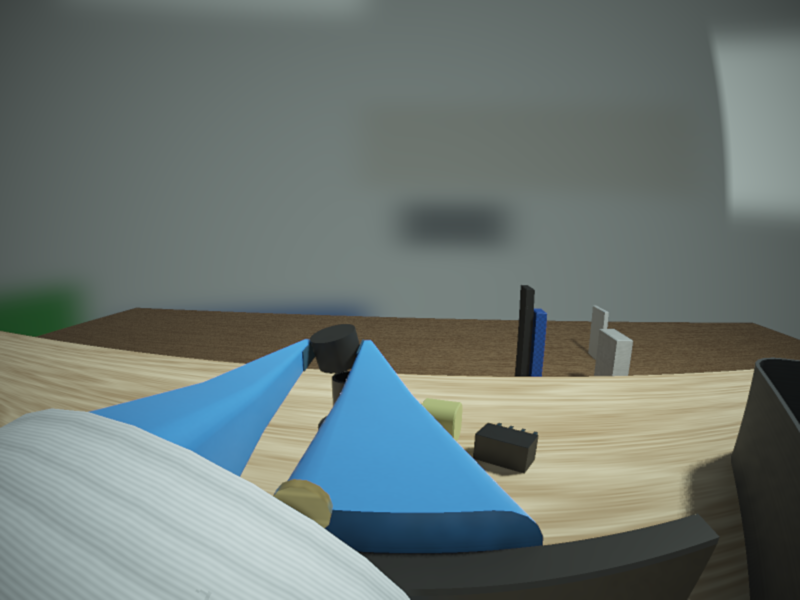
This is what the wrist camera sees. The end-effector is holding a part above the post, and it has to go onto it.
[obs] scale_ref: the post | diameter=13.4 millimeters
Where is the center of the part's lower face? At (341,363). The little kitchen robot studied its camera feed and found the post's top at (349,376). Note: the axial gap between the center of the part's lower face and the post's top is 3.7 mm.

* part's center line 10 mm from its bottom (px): (333,338)
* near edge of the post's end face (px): (350,383)
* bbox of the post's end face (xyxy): [331, 370, 368, 383]
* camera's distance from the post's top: 14.7 cm
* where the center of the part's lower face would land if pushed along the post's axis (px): (341,372)
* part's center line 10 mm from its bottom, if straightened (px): (340,336)
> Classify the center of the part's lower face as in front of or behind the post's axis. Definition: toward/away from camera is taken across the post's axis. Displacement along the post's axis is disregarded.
behind
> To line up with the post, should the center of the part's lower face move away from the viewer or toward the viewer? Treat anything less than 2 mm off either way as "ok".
toward
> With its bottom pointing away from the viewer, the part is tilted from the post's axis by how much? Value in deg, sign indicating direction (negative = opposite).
5
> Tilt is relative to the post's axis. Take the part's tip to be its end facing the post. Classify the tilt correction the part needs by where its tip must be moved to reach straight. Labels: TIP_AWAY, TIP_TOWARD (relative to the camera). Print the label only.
TIP_TOWARD
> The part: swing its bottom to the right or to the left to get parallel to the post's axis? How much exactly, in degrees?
left, 13 degrees
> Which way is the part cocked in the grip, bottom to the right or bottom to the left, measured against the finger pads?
right
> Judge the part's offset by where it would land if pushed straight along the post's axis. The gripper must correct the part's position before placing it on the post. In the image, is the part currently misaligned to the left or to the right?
To the left
